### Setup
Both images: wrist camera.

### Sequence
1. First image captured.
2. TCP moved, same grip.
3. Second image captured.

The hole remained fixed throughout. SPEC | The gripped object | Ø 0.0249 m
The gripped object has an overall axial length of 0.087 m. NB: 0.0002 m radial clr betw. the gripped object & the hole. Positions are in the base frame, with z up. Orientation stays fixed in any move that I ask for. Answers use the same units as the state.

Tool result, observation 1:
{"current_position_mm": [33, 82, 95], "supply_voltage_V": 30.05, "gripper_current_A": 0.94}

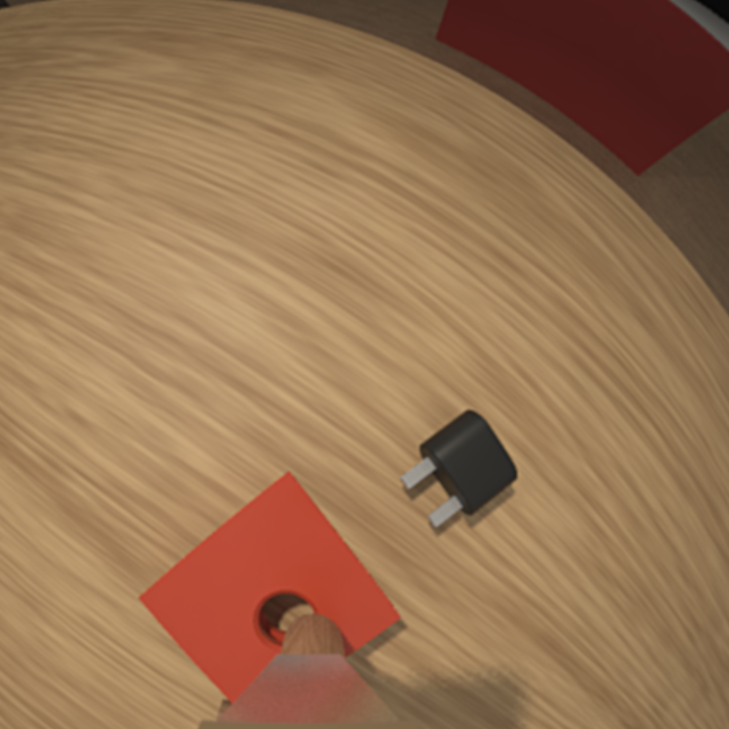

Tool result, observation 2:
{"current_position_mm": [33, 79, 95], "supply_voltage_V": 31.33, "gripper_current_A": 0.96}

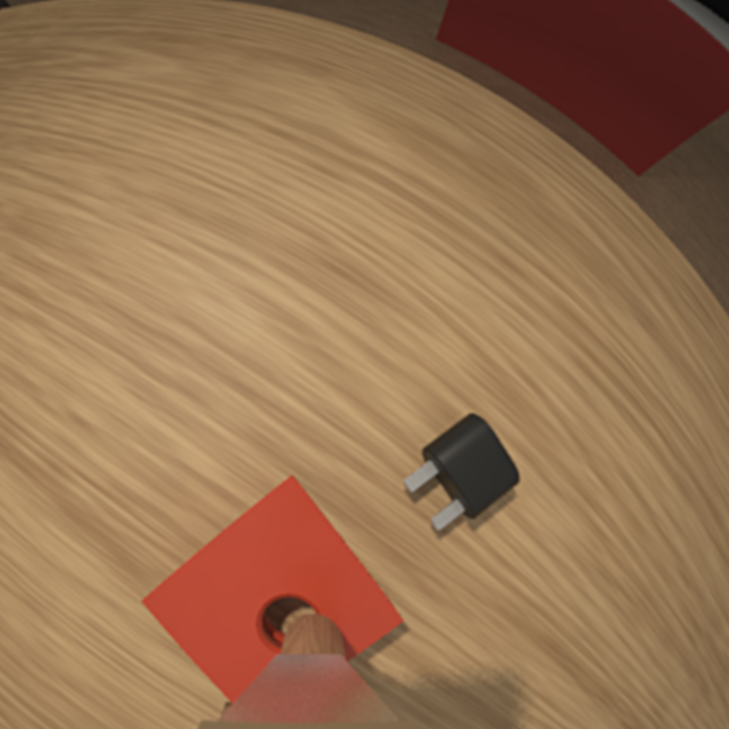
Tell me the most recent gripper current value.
0.96 A

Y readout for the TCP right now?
79
